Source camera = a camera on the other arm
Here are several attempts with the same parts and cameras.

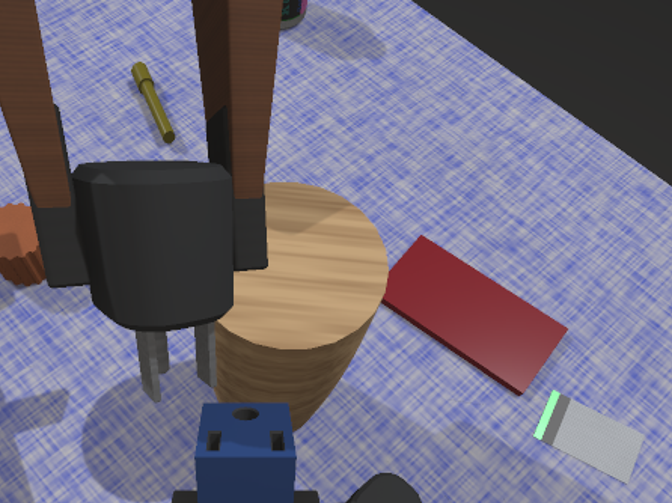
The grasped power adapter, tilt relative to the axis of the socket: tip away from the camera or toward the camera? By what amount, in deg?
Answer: 0°

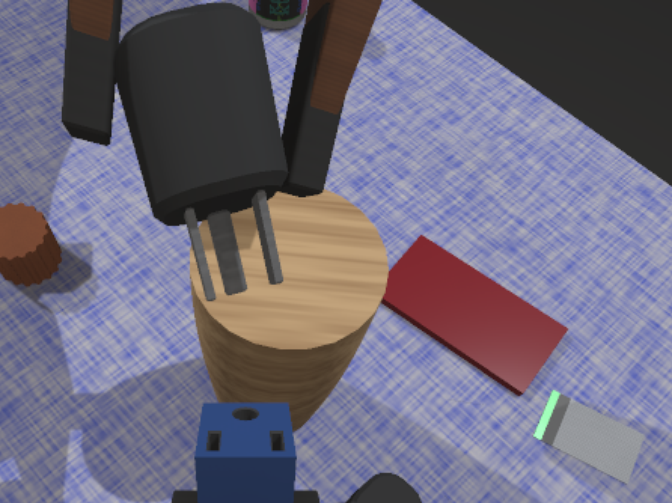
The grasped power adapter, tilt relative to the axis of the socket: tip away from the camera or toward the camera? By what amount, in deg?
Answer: toward, 15°

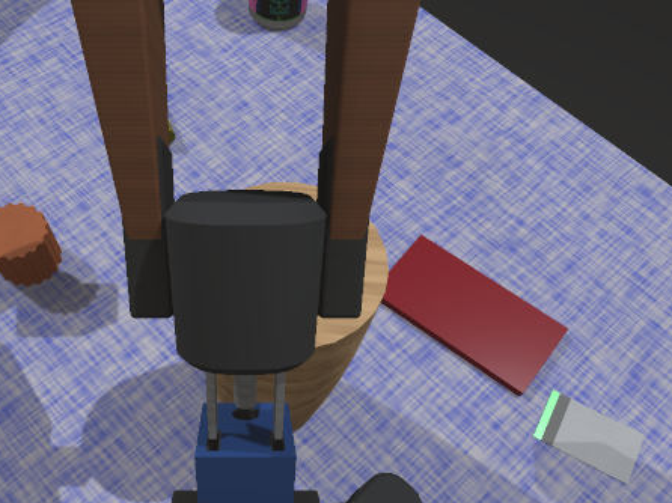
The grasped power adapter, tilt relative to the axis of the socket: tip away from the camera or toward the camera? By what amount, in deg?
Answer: 0°

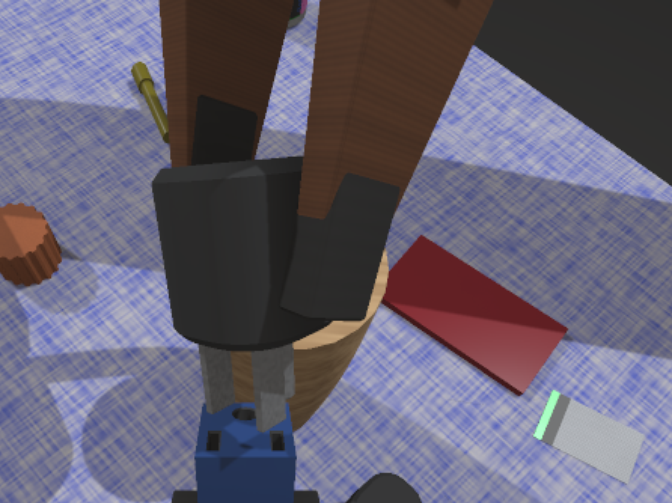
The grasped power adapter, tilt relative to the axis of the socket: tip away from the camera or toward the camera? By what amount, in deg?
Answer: toward, 3°

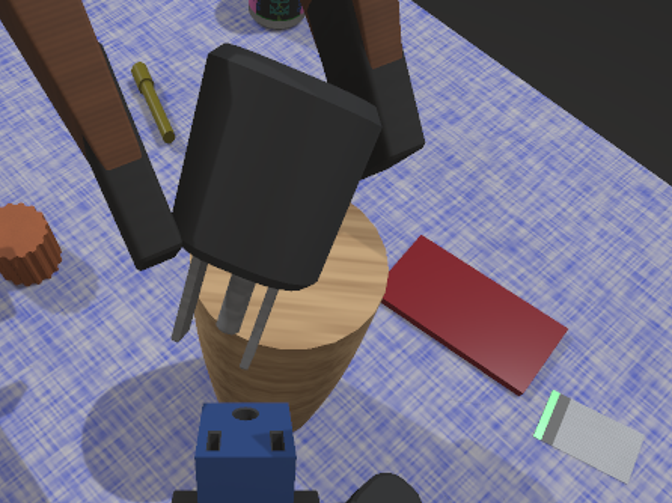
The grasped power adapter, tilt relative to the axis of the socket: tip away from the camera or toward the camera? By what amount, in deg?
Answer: away, 3°

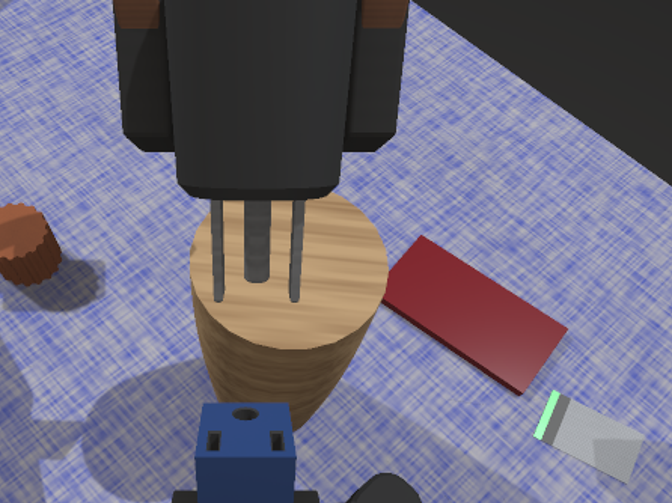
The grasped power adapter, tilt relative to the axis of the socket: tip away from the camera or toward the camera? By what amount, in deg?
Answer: 0°

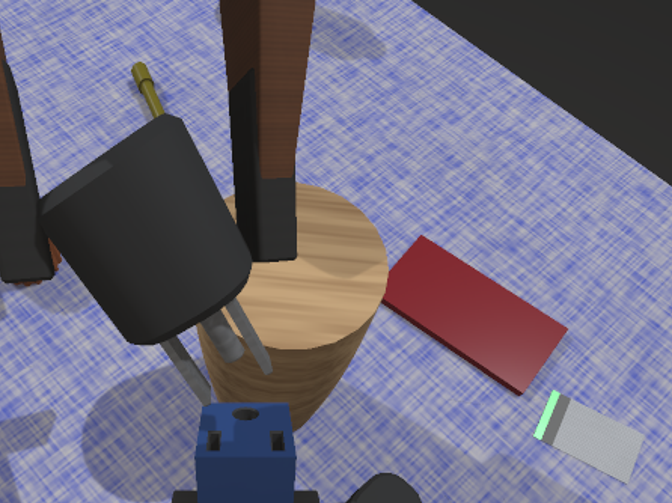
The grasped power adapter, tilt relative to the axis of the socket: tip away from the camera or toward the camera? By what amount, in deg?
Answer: away, 4°

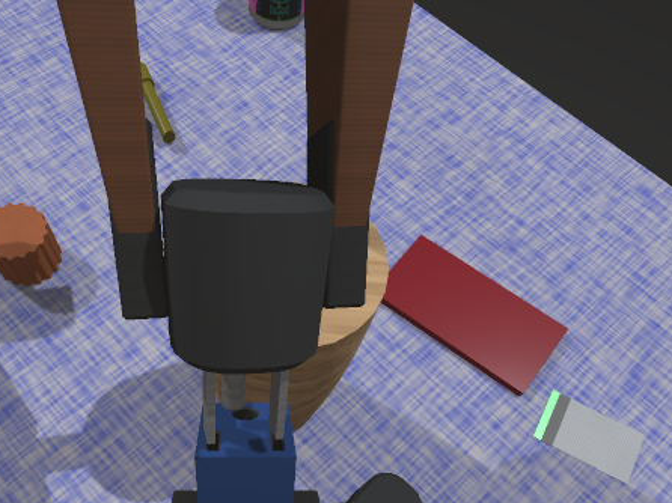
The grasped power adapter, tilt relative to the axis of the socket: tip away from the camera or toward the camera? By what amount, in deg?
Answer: 0°
